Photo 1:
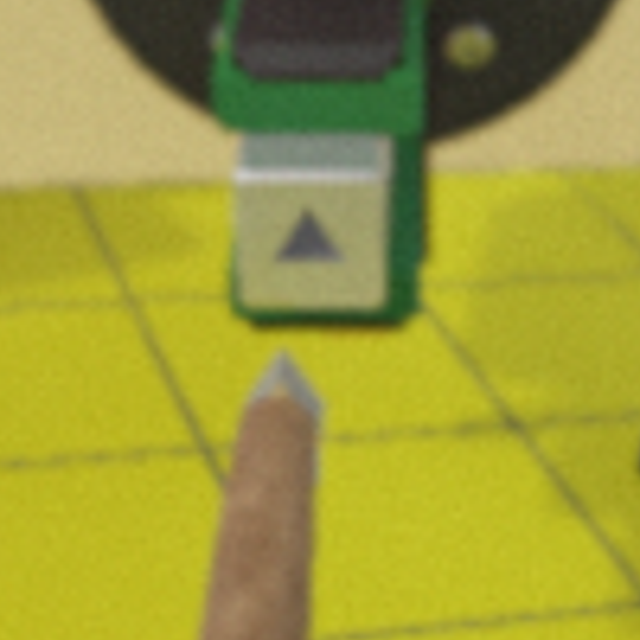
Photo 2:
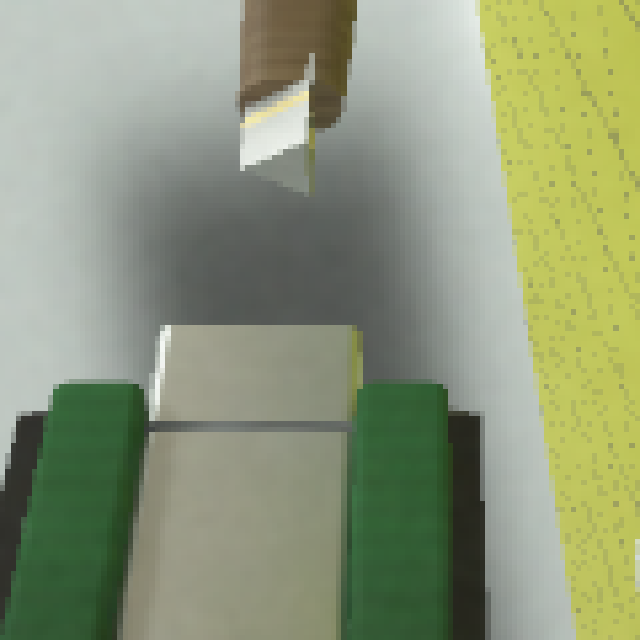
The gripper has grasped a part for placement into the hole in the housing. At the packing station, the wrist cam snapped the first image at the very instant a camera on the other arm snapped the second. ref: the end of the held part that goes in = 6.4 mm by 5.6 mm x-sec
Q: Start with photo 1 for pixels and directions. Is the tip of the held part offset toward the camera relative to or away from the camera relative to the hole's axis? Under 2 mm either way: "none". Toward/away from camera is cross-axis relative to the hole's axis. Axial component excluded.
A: none

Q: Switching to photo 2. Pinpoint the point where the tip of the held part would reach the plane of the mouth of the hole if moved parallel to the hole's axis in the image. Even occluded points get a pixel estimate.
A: [266, 372]

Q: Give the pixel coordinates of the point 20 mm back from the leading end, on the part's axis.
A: [299, 8]

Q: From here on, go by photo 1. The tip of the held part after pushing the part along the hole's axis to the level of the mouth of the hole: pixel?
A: [299, 245]

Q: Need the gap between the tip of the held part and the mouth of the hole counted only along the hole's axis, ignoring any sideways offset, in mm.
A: 20 mm

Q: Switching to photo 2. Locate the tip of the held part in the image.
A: [285, 168]

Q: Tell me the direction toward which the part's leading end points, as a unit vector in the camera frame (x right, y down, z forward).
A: [0.00, 0.64, -0.77]

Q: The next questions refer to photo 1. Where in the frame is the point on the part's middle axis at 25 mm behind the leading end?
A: [260, 598]

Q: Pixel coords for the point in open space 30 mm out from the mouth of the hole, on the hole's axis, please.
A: [286, 460]

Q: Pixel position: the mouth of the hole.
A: [309, 244]

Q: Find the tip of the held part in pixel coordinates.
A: [284, 383]

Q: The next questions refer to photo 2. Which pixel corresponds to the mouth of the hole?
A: [265, 380]

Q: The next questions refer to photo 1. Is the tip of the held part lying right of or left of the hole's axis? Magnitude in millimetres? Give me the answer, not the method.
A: Left, 1 mm

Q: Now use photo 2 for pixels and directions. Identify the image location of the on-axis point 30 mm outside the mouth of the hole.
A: [291, 92]

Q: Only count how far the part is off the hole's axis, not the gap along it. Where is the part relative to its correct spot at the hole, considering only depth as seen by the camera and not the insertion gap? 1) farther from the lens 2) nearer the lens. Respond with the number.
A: 2
